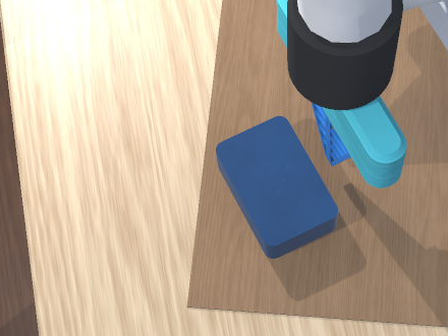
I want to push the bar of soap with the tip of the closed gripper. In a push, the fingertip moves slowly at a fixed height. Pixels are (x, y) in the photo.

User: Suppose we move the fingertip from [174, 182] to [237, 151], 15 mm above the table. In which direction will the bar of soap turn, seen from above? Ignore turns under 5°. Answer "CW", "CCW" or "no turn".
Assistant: CW
